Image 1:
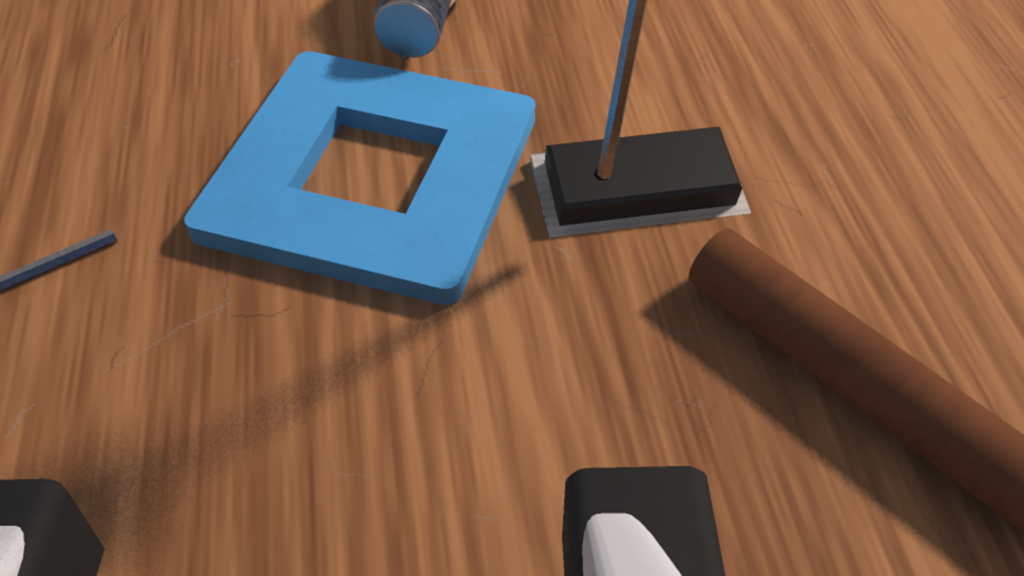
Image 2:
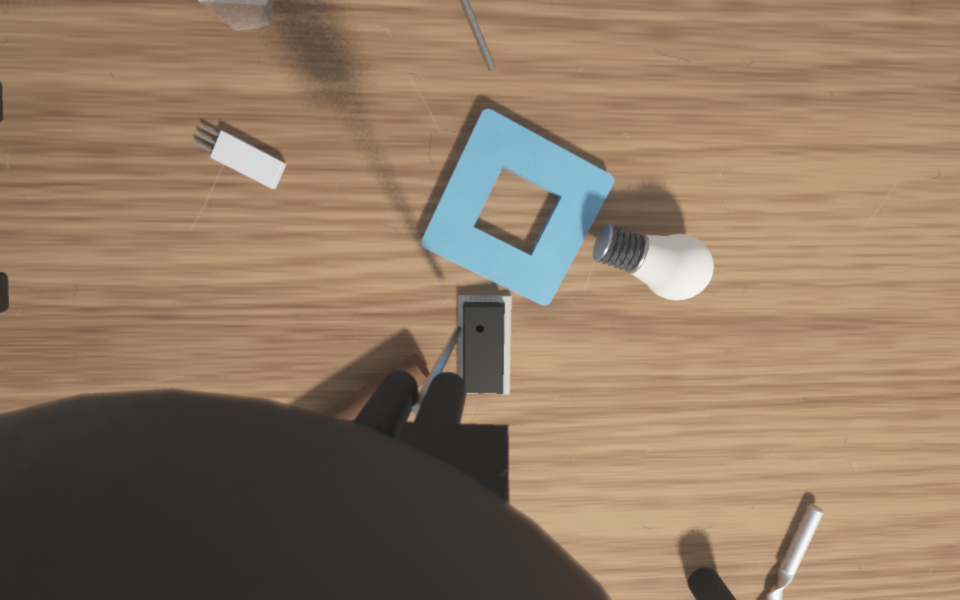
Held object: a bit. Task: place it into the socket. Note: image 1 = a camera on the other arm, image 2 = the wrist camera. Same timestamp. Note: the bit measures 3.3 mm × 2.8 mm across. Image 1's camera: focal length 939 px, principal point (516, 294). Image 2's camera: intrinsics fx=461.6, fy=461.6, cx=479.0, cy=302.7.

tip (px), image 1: (604, 173)
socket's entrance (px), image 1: (601, 174)
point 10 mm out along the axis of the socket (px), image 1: (606, 144)
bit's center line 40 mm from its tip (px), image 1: (632, 31)
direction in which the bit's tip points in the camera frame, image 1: [-0.04, 0.49, 0.87]
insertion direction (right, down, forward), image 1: [-0.03, 0.52, 0.85]
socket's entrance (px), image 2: (479, 328)
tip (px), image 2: (458, 329)
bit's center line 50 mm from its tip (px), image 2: (437, 370)
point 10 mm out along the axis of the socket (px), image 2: (478, 334)
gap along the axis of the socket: 11 mm
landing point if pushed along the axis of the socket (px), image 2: (461, 323)
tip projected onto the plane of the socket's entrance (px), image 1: (599, 205)
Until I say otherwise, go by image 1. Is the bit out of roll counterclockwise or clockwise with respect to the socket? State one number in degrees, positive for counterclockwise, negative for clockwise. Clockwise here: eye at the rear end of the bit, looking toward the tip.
0
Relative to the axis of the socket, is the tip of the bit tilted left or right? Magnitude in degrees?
left, 1°
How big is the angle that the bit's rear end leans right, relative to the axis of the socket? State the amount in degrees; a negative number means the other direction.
1
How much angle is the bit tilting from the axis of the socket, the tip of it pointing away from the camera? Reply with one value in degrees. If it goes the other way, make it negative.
2
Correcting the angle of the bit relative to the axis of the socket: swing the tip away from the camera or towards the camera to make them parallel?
towards
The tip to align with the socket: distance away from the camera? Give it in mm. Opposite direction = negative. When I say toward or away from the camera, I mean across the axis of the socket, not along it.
9
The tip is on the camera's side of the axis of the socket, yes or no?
yes
